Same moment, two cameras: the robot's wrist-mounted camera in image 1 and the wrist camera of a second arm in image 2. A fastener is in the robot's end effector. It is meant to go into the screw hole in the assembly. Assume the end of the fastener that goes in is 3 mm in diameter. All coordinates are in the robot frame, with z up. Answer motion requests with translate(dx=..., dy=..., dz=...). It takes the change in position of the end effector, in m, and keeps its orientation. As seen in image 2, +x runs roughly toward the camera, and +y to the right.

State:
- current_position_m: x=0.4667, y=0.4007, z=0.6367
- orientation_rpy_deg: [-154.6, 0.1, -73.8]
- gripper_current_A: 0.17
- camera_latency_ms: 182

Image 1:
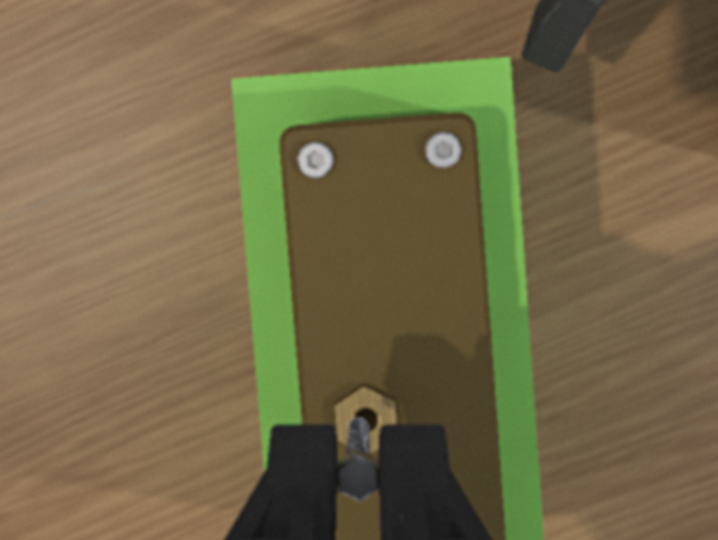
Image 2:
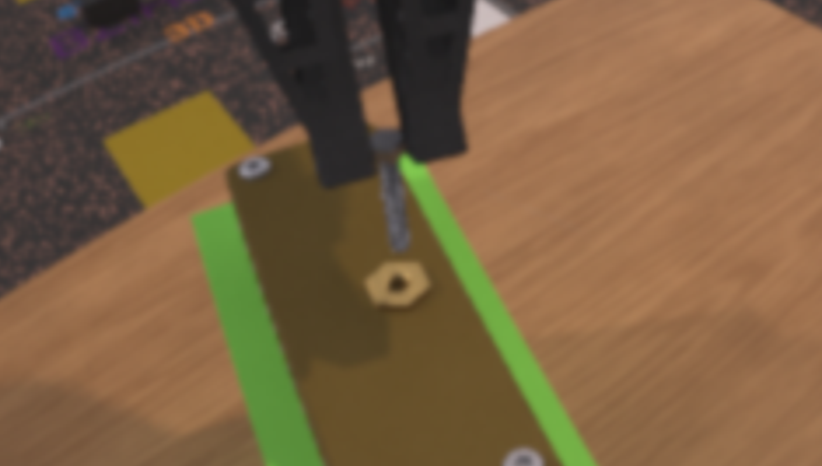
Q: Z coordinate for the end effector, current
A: 0.6367 m

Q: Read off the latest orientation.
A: [-154.6, 0.1, -73.8]

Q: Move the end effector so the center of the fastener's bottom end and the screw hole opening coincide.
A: translate(dx=-0.0024, dy=-0.0019, dz=-0.0102)
